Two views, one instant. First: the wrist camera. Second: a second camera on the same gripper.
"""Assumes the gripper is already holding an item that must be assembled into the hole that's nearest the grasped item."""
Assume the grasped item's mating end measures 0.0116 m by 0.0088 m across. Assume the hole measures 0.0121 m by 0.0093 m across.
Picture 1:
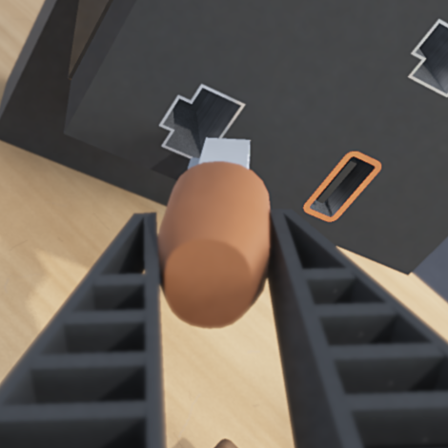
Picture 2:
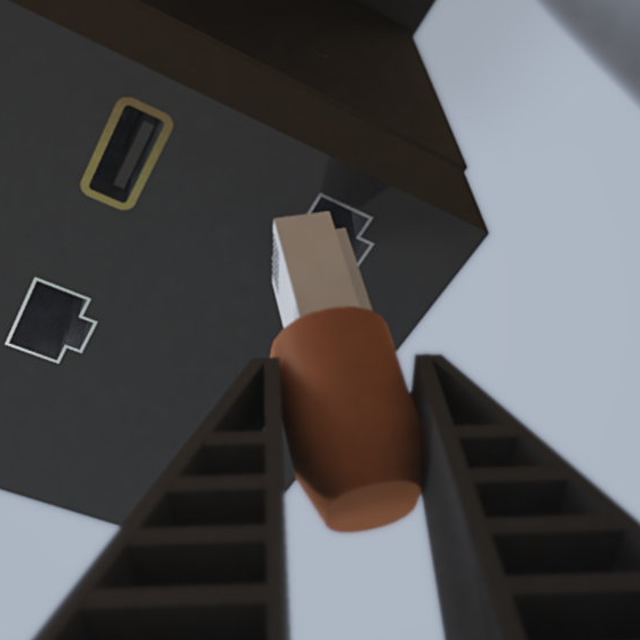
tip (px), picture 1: (226, 174)
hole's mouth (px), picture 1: (202, 125)
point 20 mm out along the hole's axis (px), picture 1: (213, 206)
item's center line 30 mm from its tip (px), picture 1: (210, 265)
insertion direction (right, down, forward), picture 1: [-0.03, -0.60, 0.80]
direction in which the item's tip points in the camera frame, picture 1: [0.14, -0.35, 0.93]
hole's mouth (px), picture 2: (321, 243)
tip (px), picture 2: (299, 246)
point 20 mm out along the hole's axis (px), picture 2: (333, 339)
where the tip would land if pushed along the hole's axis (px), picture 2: (296, 215)
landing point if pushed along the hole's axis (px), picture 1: (222, 147)
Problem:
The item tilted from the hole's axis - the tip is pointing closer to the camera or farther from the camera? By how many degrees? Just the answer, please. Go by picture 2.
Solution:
closer, 17°
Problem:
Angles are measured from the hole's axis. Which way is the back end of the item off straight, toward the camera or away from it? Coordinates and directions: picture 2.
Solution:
Away from the camera, by 17°.
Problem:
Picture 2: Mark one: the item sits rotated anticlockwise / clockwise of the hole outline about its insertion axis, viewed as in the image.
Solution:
anticlockwise
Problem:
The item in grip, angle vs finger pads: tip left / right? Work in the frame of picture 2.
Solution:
left
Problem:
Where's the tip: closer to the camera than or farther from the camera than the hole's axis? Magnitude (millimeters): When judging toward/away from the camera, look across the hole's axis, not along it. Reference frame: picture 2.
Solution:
closer, 5 mm
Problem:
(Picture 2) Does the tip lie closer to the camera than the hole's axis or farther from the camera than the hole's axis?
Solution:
closer
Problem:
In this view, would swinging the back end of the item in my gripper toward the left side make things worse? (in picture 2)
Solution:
No
